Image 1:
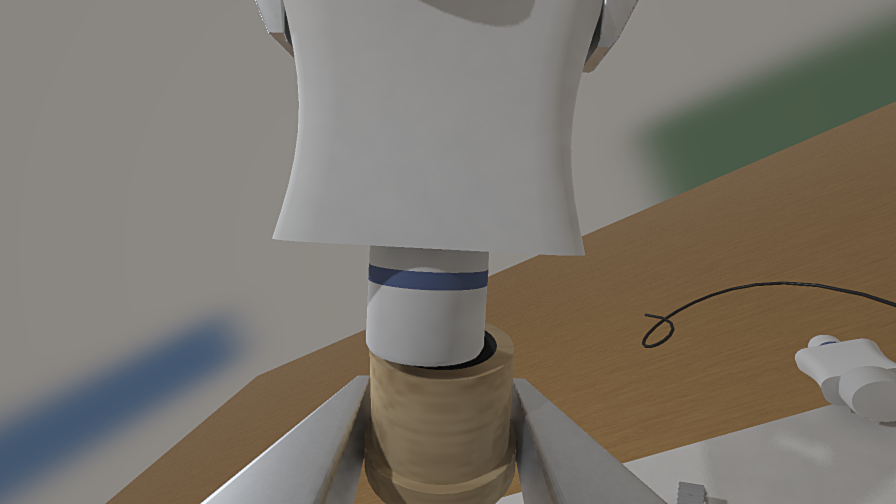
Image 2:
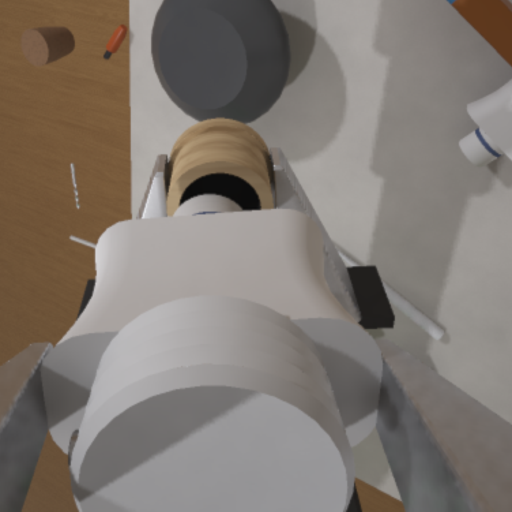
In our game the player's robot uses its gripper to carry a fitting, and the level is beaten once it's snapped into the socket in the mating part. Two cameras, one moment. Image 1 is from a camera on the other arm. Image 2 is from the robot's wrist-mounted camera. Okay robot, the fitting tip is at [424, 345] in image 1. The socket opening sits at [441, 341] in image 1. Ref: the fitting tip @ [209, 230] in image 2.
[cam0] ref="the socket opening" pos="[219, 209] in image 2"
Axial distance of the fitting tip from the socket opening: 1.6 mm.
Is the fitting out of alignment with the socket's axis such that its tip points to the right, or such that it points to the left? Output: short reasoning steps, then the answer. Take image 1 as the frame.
Tip at [424, 345]
50 mm back along its center line: [440, 50]
If it were straight, that would be at [427, 28]
The difference has a component of 12.7 px to the right
At about 6.37 px/mm, that's 12.7 / 6.37 = 2.0 mm
Its back end leans asin(2.0 / 50) = 2° that way, so its tip points to the left
So: left

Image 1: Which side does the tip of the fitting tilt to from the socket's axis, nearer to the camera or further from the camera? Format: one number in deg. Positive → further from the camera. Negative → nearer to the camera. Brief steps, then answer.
If it were straight, the fitting would be seen about 64° from end-on
It's seen about 72° from end-on
Its back end leans 72 - 64 = 8° further from the camera, so its tip points nearer to the camera
So: -8

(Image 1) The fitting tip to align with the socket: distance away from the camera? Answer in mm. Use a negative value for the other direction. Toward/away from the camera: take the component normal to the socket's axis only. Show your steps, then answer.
Image 1: tip at [424, 345], socket at [441, 341]
Image 2: tip at [209, 230], socket at [219, 209]
Let g be the gap along the axis, d the offset away from image 1's camera, and s the offset to the right in image 1
s ≈ -3.1 mm
In image 1 it looks -0.7 mm out along the axis: 0.9 g + 0.43 d + 0.01 s = -0.7
In image 2 it looks 5.3 mm out along the axis: 0.53 g - 0.84 d - 0.08 s = 5.3
Solving: g = 1.6 mm, d = -5.0 mm
So: 5.0

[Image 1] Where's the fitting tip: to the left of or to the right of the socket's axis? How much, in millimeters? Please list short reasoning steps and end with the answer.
Tip at [424, 345], socket at [441, 341]
Gap along the axis ≈ 1.6 mm
Pushed straight in, it lands at [424, 354]
Its miss has a component of 16.9 px to the left
Scale that way ≈ 5.53 px/mm
Offset = 16.9 / 5.53 = 3.1 mm
So: 3.1 mm left
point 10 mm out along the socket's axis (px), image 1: [442, 290]
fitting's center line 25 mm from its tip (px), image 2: [210, 284]
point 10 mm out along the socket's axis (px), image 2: [219, 232]
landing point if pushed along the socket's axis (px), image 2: [209, 226]

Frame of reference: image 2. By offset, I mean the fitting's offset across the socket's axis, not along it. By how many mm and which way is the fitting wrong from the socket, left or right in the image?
2.5 mm left

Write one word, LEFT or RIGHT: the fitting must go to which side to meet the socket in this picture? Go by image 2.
RIGHT

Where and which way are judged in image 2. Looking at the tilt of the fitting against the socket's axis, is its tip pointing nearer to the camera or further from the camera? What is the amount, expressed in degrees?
9° further

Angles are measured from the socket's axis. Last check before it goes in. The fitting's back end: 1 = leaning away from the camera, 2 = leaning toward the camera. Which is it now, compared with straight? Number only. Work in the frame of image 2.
2
